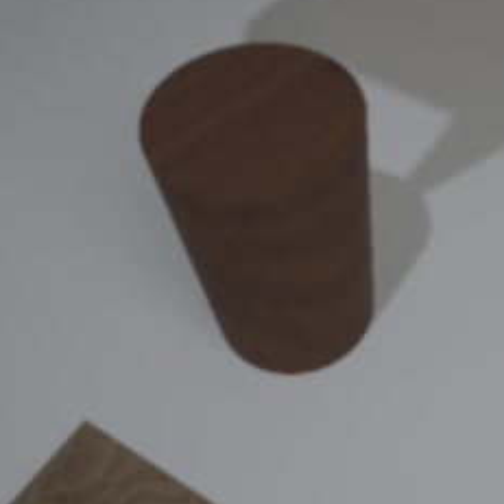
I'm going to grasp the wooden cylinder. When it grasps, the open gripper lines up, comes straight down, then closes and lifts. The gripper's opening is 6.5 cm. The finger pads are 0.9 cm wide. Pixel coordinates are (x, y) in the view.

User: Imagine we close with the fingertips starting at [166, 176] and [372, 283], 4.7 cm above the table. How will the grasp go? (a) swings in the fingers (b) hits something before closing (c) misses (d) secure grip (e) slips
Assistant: d
